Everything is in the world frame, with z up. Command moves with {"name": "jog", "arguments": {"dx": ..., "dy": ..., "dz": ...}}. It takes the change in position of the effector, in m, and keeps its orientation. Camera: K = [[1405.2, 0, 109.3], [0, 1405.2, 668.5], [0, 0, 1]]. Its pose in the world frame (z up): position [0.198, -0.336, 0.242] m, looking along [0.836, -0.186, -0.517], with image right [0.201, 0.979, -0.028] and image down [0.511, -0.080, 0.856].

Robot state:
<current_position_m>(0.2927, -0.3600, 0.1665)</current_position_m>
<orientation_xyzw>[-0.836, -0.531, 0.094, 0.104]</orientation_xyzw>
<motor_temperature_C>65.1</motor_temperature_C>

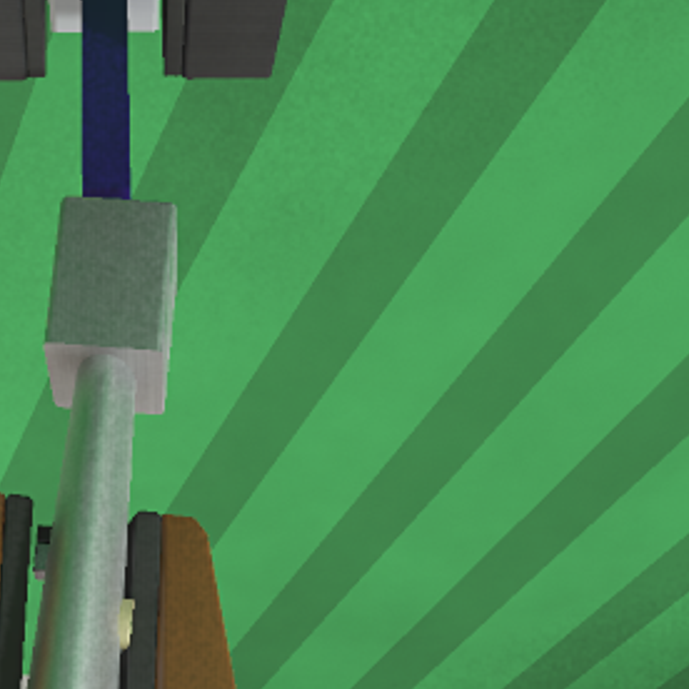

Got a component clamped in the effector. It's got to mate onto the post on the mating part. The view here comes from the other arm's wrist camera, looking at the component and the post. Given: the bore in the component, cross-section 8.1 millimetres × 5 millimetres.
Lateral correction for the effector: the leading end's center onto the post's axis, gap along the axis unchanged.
{"name": "jog", "arguments": {"dx": 0.0009, "dy": -0.0016, "dz": -0.0003}}
